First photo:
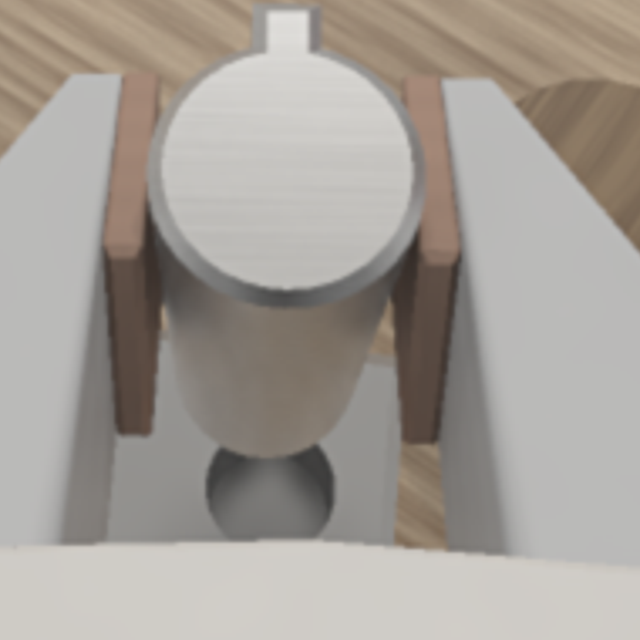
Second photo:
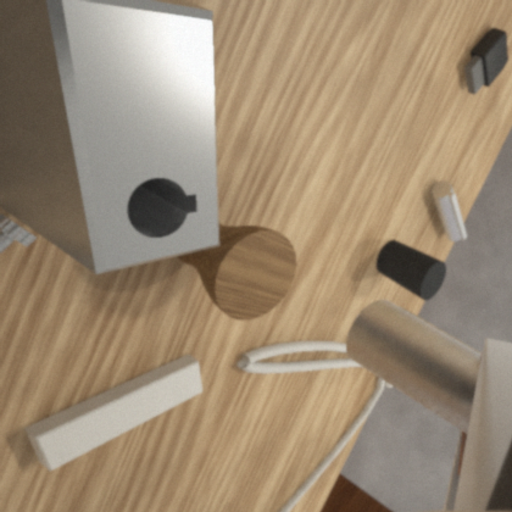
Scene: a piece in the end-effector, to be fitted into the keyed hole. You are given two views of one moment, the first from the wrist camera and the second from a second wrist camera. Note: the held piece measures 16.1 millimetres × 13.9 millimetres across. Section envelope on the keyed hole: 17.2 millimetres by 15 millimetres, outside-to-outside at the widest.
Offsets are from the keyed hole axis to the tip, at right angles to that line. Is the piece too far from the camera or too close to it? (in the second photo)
Too close to the camera, by 1 mm.
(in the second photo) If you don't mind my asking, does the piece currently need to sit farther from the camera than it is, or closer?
farther
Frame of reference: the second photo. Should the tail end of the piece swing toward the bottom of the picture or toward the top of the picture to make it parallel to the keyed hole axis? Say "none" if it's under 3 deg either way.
none
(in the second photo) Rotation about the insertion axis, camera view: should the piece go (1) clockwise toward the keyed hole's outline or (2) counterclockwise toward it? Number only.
1
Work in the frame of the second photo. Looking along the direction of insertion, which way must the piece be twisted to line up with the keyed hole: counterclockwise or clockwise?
clockwise
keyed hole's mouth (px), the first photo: (270, 488)
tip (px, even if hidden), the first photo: (264, 367)
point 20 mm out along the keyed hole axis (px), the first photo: (273, 460)
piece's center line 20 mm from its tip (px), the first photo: (271, 303)
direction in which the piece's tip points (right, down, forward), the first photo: [0.04, 0.38, 0.92]
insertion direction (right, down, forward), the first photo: [0.05, 0.38, 0.92]
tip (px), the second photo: (367, 328)
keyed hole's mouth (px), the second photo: (159, 208)
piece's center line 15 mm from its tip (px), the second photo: (427, 365)
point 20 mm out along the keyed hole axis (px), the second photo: (215, 242)
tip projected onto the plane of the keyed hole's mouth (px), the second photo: (158, 203)
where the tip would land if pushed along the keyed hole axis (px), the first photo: (259, 487)
